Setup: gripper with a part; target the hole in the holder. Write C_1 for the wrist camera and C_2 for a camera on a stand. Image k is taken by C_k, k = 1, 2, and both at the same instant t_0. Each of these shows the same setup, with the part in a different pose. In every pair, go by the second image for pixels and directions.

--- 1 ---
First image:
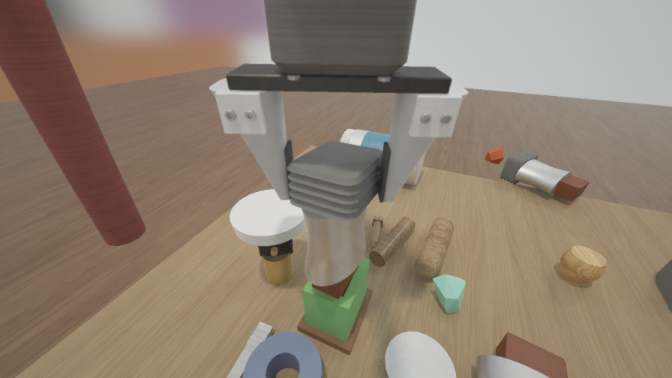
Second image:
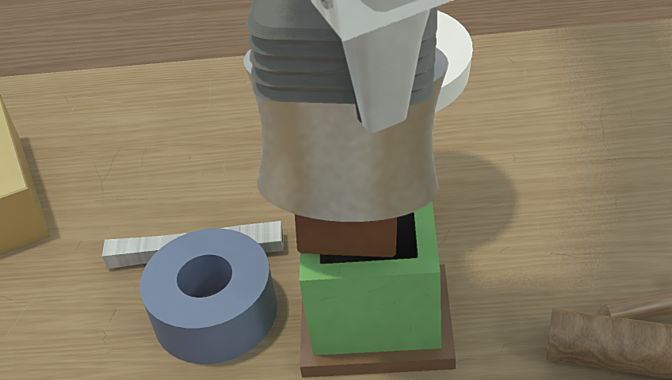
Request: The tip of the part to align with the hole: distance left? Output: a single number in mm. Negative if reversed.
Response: -6.2
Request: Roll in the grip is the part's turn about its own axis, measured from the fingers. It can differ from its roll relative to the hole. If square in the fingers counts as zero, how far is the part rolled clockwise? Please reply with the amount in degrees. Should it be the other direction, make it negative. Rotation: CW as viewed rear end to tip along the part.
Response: +27
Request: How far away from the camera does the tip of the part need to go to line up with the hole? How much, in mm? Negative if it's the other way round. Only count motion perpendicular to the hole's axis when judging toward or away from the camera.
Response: +0.5
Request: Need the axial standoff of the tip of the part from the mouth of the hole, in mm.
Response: 3.4

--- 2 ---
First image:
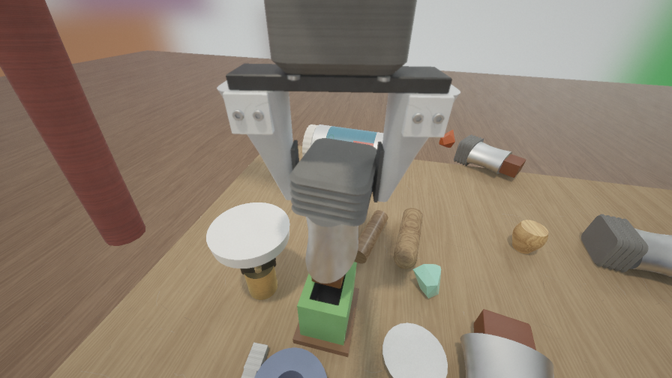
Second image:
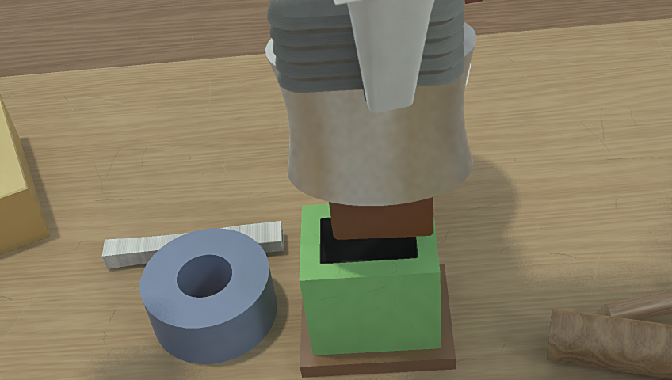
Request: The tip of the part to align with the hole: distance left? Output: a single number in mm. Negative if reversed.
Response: +5.6
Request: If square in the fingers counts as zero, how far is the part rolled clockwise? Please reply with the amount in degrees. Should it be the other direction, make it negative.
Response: +14
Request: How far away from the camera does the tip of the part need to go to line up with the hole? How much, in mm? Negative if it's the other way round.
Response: +0.4
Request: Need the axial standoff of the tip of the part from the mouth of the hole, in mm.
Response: 10.2
